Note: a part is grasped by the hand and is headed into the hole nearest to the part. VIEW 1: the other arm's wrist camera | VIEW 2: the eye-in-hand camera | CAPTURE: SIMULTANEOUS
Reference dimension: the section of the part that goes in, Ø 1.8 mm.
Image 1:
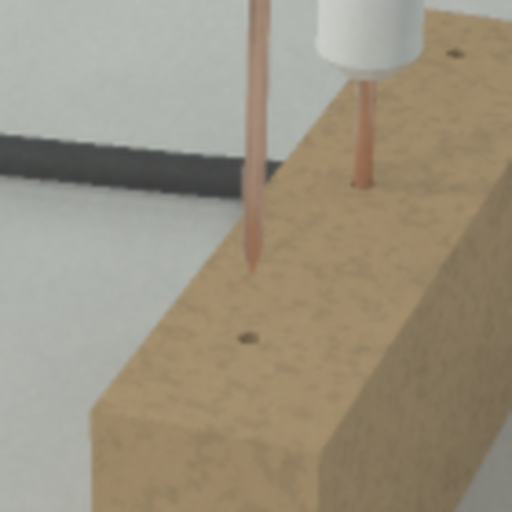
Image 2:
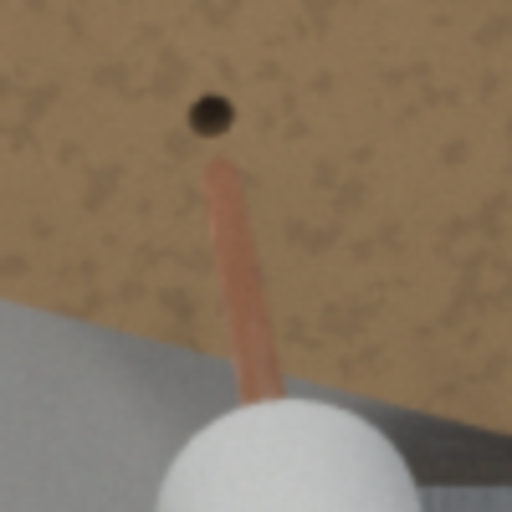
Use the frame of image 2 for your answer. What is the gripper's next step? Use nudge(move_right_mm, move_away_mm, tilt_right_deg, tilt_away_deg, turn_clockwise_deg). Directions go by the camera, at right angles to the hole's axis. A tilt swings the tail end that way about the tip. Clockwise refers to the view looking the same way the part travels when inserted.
nudge(0.1, 0.0, 0, 0, 0)
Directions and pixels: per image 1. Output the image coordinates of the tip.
[251, 274]
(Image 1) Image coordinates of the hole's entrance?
[250, 338]
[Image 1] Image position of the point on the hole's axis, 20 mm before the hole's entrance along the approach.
[256, 126]
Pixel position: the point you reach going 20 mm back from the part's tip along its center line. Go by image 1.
[258, 57]
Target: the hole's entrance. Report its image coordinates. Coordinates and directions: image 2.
[211, 117]
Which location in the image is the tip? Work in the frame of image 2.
[217, 159]
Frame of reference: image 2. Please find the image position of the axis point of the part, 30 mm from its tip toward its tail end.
[264, 405]
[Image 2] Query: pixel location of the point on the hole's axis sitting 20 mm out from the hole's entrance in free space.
[238, 262]
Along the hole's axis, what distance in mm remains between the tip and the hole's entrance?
6.2 mm
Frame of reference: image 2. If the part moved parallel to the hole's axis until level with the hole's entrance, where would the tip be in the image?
[209, 117]
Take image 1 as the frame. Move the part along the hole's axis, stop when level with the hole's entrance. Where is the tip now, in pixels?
[250, 338]
